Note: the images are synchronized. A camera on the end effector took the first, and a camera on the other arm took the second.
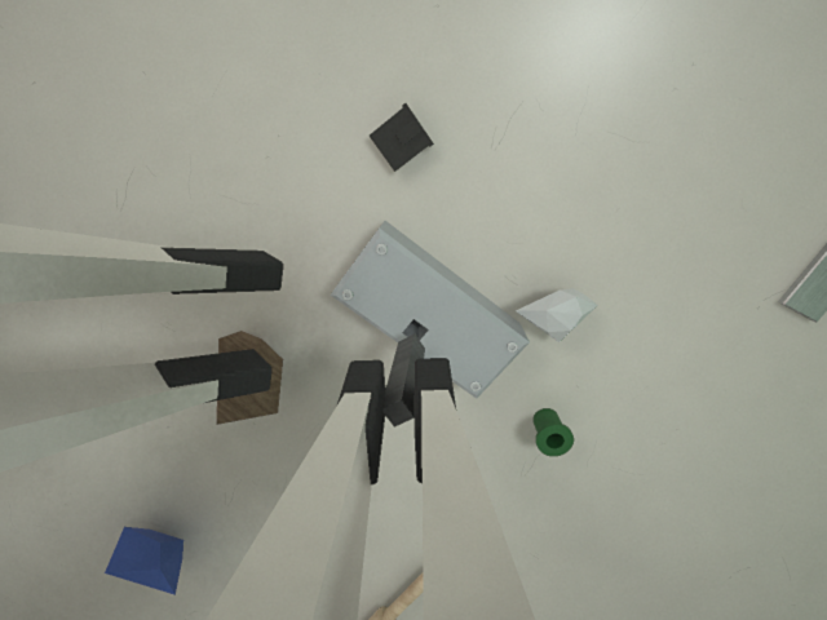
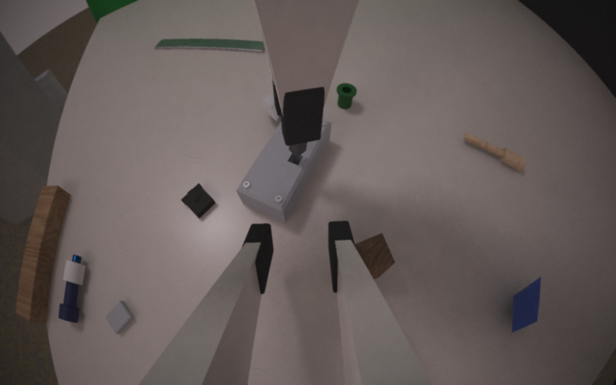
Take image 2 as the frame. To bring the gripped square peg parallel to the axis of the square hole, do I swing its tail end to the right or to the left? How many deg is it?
Left, 4°
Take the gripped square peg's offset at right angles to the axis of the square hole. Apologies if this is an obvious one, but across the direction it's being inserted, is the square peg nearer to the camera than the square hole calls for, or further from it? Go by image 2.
nearer
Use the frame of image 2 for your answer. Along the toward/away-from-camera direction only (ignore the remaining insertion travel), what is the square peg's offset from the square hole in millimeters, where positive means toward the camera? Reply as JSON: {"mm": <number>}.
{"mm": 0.8}
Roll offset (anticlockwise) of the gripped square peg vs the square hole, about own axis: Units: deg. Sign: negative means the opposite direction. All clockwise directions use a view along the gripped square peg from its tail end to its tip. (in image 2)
-21
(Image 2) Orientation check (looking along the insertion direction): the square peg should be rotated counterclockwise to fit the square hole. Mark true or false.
True
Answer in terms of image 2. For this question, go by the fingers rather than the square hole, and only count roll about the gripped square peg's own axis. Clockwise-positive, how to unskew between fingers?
+30°
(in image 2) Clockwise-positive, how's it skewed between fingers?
-30°
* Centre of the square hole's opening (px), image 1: (415, 331)
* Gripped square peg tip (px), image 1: (411, 344)
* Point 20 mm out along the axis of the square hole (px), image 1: (413, 351)
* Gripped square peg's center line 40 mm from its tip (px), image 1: (399, 405)
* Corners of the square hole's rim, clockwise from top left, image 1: (413, 318), (429, 329), (417, 343), (401, 332)
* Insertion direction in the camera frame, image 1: [0.04, -0.33, 0.94]
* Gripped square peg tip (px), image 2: (297, 150)
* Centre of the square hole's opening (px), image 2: (295, 158)
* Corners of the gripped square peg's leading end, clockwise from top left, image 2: (288, 150), (297, 143), (306, 151), (297, 157)
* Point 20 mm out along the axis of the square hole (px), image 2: (294, 140)
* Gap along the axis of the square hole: 10.5 mm
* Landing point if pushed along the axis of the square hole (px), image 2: (297, 159)
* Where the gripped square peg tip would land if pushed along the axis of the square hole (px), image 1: (412, 334)
